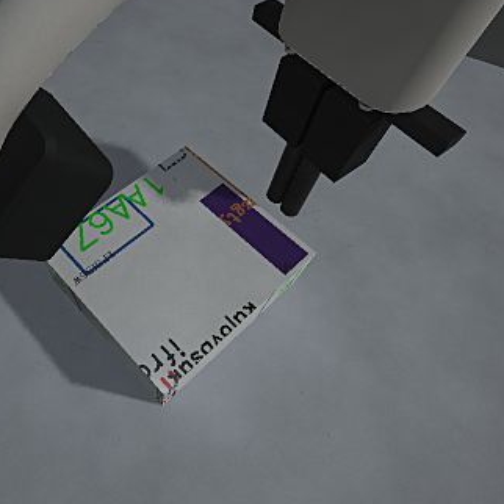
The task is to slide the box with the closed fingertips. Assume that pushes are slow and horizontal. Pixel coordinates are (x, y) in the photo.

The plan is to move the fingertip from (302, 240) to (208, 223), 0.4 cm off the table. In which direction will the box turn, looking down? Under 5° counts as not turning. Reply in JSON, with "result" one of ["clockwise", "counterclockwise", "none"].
{"result": "counterclockwise"}
